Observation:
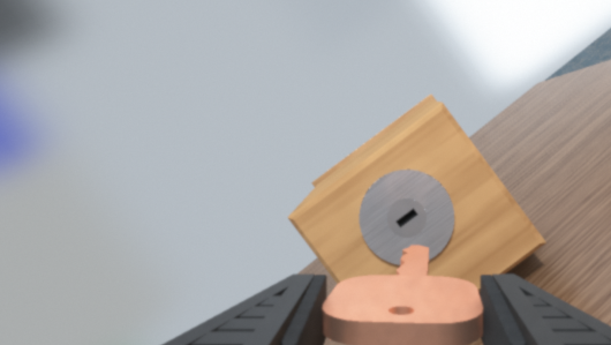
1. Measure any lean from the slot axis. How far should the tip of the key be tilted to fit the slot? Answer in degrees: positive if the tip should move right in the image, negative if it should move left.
-4.3°
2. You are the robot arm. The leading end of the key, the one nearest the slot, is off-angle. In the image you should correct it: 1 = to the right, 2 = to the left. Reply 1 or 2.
2
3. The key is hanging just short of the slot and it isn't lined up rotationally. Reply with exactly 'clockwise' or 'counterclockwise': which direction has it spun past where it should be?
clockwise
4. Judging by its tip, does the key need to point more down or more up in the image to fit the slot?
up
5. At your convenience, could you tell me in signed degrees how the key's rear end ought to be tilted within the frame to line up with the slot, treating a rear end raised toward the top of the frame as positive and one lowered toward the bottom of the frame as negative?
-6.4°
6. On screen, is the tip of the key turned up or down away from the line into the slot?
down
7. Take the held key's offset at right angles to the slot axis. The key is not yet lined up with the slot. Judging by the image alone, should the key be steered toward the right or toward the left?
Toward the left
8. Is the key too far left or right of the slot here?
right
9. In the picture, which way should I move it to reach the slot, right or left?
left
